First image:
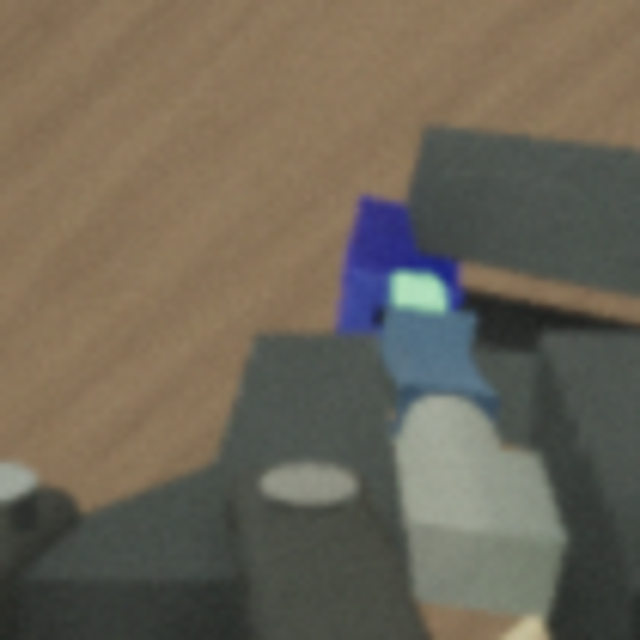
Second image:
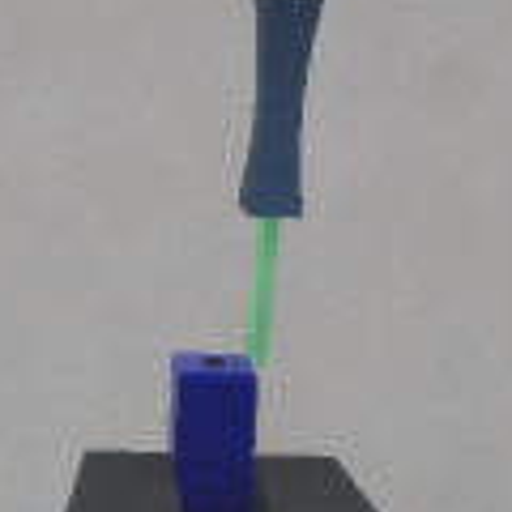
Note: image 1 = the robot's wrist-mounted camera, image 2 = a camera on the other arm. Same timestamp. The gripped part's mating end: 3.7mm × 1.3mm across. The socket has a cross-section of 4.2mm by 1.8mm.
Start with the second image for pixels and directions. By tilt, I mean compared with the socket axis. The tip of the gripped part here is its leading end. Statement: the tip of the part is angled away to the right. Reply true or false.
false

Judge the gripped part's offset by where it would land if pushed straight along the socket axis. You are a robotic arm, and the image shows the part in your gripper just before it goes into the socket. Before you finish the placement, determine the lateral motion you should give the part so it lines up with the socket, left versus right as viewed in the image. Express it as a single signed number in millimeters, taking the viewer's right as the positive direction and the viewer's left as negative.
-3.7 mm

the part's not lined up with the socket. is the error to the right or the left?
to the right

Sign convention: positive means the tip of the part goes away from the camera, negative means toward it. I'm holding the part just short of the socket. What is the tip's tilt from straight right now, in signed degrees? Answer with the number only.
3

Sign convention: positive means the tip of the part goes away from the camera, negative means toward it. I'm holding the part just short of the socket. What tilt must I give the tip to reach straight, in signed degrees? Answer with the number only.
-3

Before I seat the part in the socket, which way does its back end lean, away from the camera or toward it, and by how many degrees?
Toward the camera, by 3 degrees.
